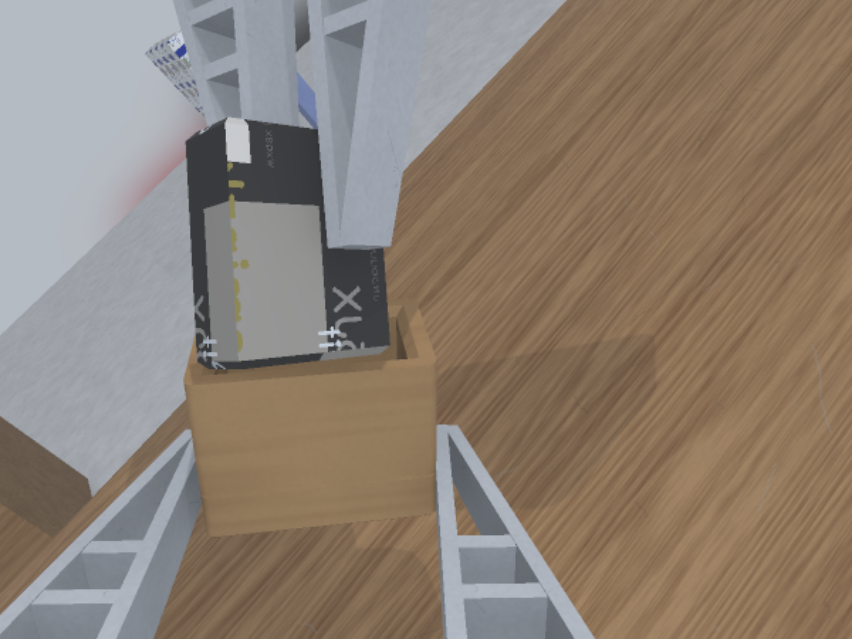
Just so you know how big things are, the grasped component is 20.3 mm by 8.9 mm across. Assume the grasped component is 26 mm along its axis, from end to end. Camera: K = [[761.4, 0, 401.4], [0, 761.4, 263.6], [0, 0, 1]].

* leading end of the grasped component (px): (298, 361)
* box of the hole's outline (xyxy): [212, 309, 408, 370]
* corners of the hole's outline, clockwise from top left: (221, 322), (395, 309), (408, 354), (212, 370)
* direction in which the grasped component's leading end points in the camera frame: [0.07, 1.00, -0.07]
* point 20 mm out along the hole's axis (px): (300, 194)
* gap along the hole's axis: 5 mm
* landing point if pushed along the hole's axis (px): (301, 398)
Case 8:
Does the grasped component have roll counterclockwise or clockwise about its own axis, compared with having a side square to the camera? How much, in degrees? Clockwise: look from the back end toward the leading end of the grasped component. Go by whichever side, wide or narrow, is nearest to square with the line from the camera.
counterclockwise, 34°
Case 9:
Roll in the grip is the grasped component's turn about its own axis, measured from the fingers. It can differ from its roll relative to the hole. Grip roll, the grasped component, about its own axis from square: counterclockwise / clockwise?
clockwise
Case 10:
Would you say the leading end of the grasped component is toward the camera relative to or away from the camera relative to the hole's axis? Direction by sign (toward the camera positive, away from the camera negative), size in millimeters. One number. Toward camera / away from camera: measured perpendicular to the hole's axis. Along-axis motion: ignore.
15
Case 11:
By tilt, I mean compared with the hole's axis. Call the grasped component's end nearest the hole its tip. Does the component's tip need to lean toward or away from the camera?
It needs to lean away from the camera.
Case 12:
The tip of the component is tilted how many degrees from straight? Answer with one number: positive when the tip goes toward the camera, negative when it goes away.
+27°
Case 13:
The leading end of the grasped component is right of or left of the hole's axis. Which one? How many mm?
left, 2 mm
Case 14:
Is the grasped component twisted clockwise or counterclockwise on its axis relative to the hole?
counterclockwise
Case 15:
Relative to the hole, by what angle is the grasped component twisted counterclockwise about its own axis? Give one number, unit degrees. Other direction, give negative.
36
